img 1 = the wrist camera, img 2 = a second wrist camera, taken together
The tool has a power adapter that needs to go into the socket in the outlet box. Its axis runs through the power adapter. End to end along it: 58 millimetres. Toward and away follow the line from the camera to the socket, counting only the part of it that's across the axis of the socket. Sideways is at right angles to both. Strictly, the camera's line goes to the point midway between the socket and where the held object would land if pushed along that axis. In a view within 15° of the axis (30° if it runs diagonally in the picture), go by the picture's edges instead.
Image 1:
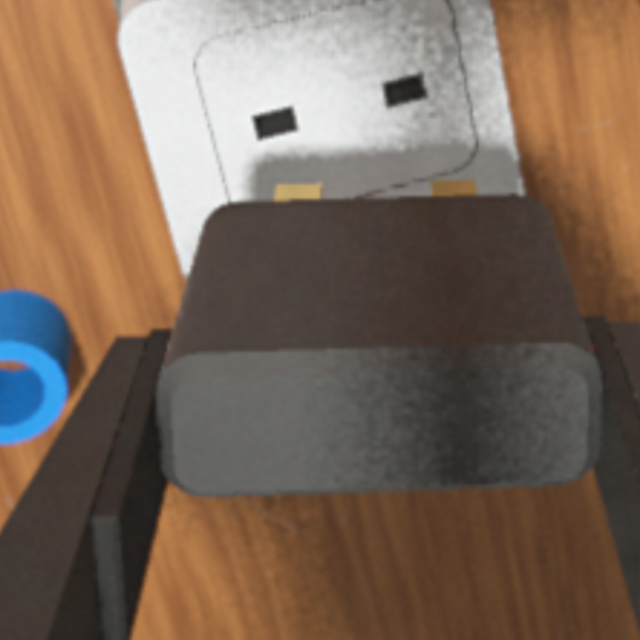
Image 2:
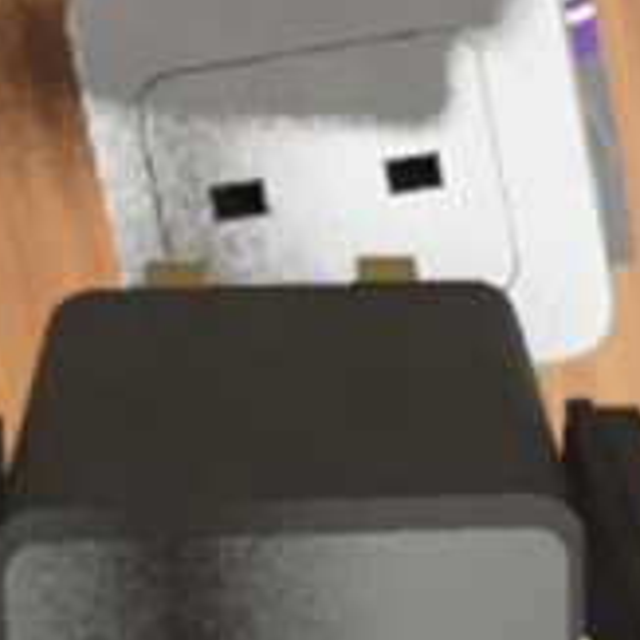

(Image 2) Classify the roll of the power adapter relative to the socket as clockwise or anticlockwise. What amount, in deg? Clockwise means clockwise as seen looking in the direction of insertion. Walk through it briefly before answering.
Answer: Across its leading end, its midline runs from (147, 276) to (414, 269)
Matched to the socket, that would run from (150, 299) to (412, 246)
So it's rolled about 10° clockwise
Answer: 10° clockwise
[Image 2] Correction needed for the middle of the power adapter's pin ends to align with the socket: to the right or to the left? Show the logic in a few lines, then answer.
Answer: Leading end at (281, 273), socket at (325, 187)
Gap along the axis ≈ 30.6 mm
Pushed straight in, it lands at (317, 185)
Its miss has a component of 8.5 px to the left
Scale that way ≈ 8.16 px/mm
Offset = 8.5 / 8.16 = 1.0 mm
Answer: right
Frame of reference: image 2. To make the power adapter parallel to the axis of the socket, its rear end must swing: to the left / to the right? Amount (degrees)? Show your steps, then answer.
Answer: Leading end at (281, 273)
50 mm back along its center line: (287, 547)
If it were straight, that would be at (189, 498)
The difference has a component of 108.8 px to the right
At about 12.82 px/mm, that's 108.8 / 12.82 = 8.5 mm
Its rear end leans asin(8.5 / 50) = 10° that way, so its leading end points to the left
Answer: 10° left
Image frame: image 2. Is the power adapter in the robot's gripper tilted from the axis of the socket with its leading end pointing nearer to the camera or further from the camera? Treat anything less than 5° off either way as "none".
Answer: none
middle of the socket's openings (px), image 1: (340, 106)
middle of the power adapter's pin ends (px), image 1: (376, 193)
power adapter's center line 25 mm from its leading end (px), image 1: (377, 274)
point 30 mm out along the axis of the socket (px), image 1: (368, 191)
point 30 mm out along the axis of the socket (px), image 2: (292, 273)
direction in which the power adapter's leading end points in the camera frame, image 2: [-0.03, -0.22, 0.98]
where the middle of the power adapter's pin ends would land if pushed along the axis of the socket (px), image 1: (346, 107)
